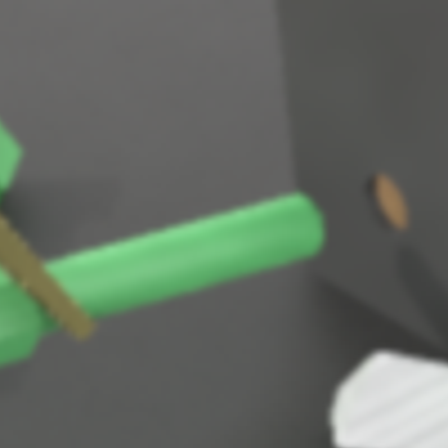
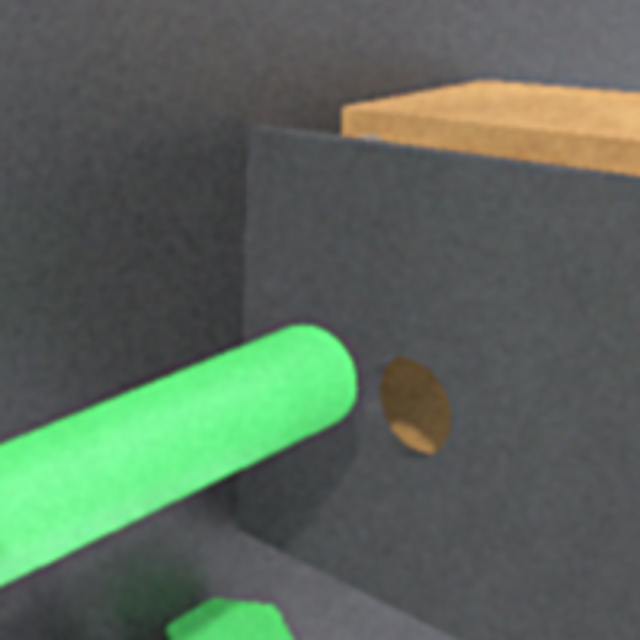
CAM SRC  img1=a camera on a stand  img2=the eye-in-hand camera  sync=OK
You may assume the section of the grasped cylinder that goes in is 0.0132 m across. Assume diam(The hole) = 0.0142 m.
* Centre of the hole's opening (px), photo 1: (385, 204)
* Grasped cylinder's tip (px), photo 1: (310, 223)
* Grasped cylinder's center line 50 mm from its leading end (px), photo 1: (115, 278)
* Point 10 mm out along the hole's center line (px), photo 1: (349, 221)
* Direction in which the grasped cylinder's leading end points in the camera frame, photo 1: [0.73, -0.23, 0.65]
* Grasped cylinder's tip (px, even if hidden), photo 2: (318, 371)
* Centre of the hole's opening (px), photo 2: (405, 407)
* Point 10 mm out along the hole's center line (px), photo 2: (352, 425)
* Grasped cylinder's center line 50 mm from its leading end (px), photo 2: (40, 495)
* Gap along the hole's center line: 14.5 mm
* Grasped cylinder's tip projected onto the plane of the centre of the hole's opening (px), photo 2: (397, 347)
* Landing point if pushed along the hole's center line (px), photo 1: (363, 199)
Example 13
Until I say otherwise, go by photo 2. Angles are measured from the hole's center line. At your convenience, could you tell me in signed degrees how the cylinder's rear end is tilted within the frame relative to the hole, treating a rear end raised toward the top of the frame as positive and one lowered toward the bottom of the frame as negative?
-5°
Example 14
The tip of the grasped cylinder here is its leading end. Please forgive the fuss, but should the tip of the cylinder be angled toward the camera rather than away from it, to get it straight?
Yes
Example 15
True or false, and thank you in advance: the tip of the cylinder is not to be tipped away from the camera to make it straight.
True
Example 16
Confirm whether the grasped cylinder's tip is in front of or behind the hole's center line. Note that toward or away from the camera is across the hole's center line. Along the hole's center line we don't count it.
In front
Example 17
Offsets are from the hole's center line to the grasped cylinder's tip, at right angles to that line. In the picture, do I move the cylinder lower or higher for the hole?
Move it lower in the picture.
